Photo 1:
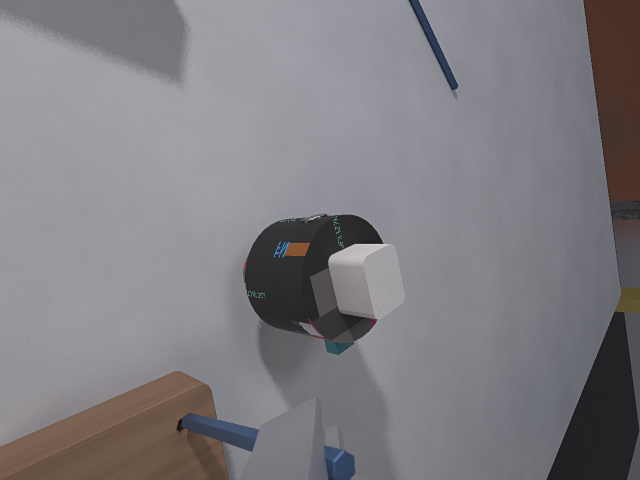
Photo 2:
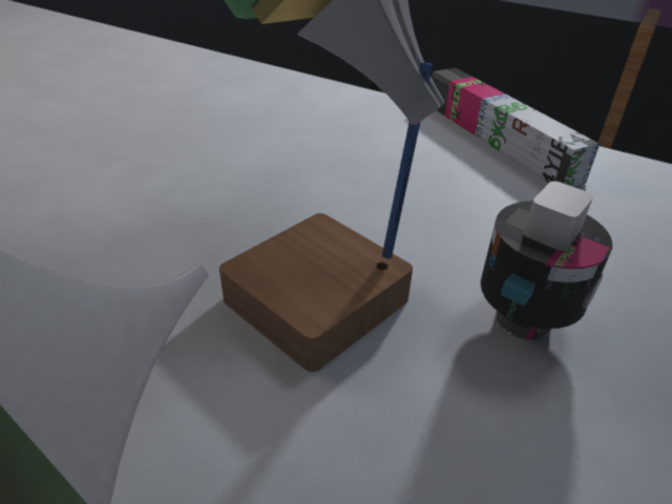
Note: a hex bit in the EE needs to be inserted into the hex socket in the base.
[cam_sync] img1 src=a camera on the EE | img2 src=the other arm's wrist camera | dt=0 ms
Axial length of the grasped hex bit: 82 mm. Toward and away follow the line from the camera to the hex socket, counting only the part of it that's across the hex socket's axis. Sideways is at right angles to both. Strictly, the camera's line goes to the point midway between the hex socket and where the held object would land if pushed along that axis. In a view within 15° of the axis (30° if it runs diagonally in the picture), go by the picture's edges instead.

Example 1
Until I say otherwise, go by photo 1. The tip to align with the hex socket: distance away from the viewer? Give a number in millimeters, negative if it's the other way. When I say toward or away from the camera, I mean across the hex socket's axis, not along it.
2

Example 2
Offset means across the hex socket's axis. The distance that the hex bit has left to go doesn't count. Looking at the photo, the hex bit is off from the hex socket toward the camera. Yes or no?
Yes

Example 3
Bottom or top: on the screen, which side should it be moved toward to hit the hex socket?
bottom

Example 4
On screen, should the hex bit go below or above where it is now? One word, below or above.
below

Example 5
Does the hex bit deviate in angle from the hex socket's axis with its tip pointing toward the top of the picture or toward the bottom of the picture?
Down

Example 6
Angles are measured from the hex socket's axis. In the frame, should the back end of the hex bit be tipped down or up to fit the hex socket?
down

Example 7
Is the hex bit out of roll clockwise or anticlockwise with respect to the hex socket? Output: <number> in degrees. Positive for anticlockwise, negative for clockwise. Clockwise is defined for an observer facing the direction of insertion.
11

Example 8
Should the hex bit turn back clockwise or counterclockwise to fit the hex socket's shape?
clockwise

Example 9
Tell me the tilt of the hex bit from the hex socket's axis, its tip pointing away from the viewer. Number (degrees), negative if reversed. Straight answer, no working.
16

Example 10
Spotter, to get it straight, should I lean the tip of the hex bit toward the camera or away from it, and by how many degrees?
Toward the camera, 16°
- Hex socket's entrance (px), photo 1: [185, 425]
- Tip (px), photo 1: [188, 421]
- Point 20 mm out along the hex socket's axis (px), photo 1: [216, 447]
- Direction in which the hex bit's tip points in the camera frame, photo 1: [-0.55, 0.26, 0.79]
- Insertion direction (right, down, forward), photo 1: [-0.68, 0.01, 0.73]
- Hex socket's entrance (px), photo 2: [382, 266]
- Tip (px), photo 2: [386, 256]
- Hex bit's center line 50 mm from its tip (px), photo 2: [410, 144]
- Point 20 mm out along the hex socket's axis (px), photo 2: [385, 229]
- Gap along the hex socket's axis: 4 mm
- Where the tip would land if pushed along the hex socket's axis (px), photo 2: [386, 263]
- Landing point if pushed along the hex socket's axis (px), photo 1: [183, 417]

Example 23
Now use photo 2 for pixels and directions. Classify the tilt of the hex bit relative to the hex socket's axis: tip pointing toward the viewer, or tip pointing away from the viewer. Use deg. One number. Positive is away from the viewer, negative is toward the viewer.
-15

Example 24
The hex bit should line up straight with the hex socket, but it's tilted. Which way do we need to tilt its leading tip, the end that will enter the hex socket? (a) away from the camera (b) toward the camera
a
